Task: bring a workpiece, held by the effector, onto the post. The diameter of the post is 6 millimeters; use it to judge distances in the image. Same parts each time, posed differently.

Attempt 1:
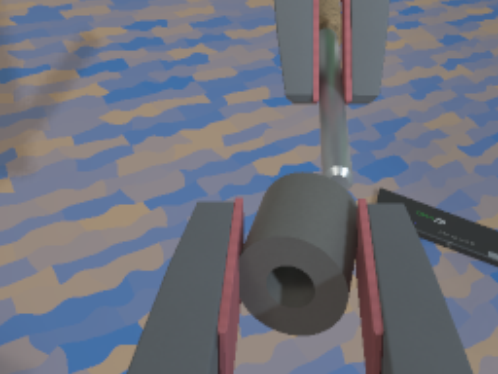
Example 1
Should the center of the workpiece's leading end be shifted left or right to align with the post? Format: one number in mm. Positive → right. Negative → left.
5.3

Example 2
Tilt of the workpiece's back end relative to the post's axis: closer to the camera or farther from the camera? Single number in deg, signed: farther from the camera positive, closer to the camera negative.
-1.4

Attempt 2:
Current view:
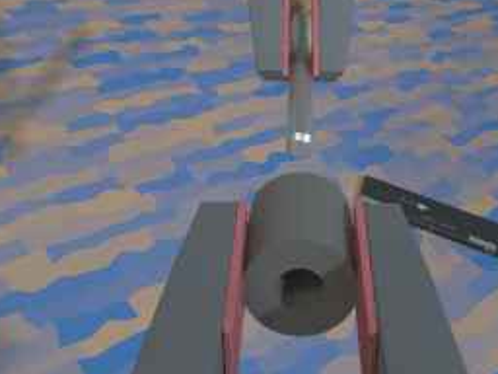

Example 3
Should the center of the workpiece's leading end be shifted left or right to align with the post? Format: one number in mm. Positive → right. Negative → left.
0.0

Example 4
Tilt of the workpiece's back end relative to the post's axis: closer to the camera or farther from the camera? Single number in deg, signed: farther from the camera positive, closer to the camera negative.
0.0

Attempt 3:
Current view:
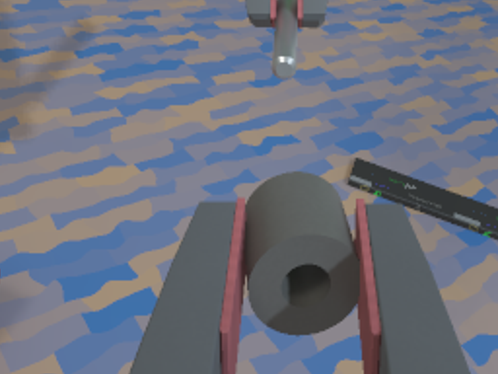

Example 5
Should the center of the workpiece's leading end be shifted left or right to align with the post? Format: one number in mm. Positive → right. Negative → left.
-2.9

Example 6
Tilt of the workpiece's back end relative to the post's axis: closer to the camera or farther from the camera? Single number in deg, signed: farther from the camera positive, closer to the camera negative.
-0.9

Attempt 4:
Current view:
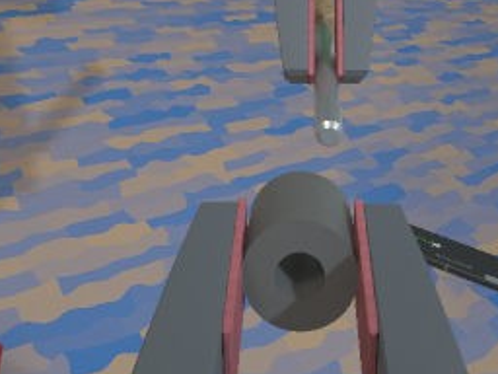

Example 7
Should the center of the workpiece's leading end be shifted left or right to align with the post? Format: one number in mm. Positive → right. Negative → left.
6.1

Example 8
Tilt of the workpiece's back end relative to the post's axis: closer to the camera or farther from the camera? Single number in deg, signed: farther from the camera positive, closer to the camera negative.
-5.6

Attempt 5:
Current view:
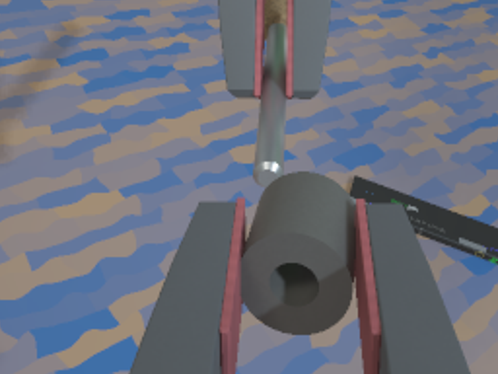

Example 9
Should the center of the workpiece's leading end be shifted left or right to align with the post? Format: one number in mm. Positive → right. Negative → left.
-7.6

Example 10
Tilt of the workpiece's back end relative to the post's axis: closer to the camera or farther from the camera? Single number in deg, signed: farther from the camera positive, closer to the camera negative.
-4.2

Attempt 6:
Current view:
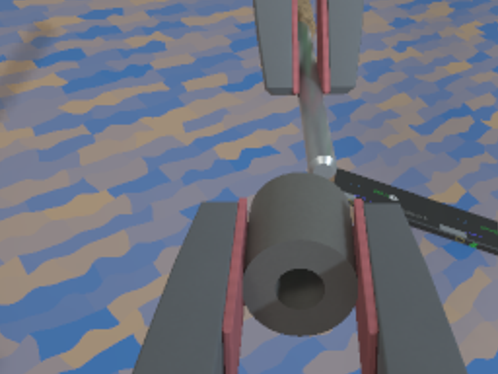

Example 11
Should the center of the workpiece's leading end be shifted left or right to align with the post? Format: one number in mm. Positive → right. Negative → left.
5.5

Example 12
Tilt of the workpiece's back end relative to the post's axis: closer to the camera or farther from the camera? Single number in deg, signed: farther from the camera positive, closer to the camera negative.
-2.1

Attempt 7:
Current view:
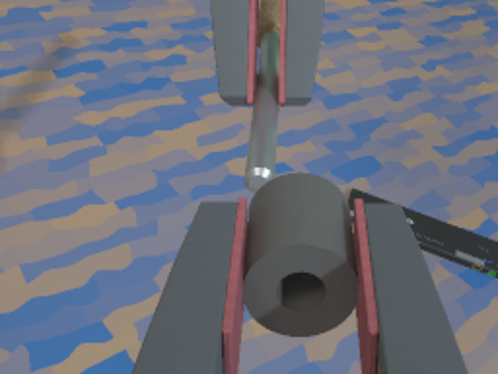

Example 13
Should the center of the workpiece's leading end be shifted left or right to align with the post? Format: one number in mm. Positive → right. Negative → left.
-7.7

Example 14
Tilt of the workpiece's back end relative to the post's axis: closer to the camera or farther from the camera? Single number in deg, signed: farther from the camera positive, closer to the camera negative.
2.4

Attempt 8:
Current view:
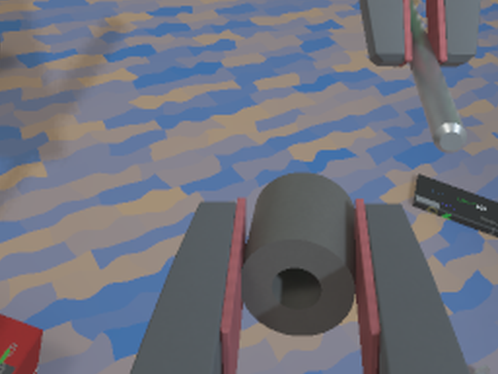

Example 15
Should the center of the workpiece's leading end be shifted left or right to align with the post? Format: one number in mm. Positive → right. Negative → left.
27.7

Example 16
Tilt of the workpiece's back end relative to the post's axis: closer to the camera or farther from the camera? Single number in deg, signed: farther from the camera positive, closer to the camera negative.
-0.9
